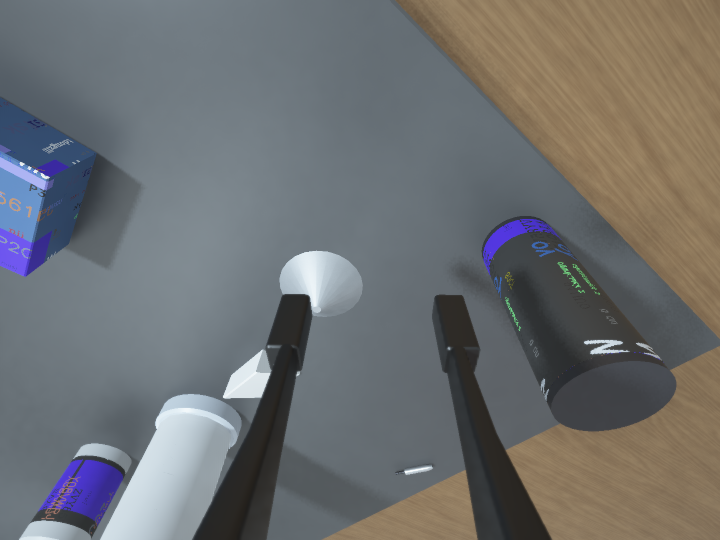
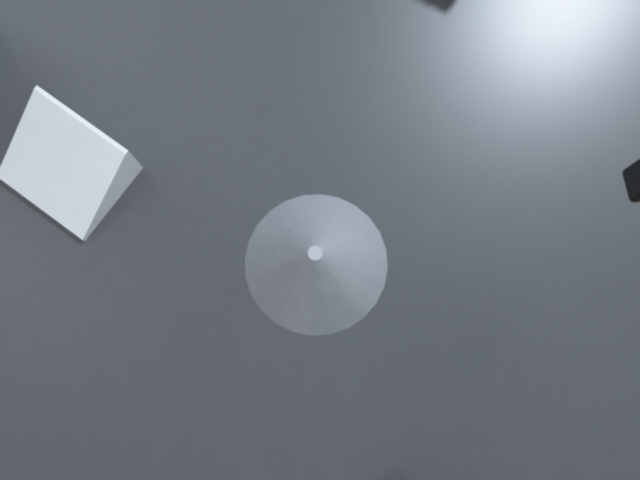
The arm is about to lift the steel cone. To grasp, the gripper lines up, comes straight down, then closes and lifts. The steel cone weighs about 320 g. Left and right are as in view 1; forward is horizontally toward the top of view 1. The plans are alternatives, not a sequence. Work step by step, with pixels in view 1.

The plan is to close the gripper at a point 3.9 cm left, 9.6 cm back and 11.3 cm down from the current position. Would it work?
Open fingertips: [290, 303] and [347, 303]
Their height above the table: 2.4 cm
Way in: clear.
The fingers overlap it by 0.5 cm from their tips.
They meet a corner or a slope.
That's too steep for friction to hold.
Answer: No.

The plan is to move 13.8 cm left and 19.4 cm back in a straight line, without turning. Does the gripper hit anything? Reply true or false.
Path of the gripper's tip: [371, 306] to [166, 516]
Height above the table: 13.7 cm to 13.7 cm
Nothing is in the way.
Answer: false

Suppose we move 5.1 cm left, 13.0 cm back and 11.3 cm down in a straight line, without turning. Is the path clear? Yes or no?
Path of the gripper's tip: [371, 306] to [308, 334]
Height above the table: 13.7 cm to 2.5 cm
Nothing is in the way.
Answer: Yes

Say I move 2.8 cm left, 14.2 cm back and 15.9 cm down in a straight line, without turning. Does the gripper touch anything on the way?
Path of the gripper's tip: [371, 306] to [339, 308]
Height above the table: 13.7 cm to -2.2 cm
After 14.7 cm, a finger hits the steel cone at [314, 306].
Answer: Yes
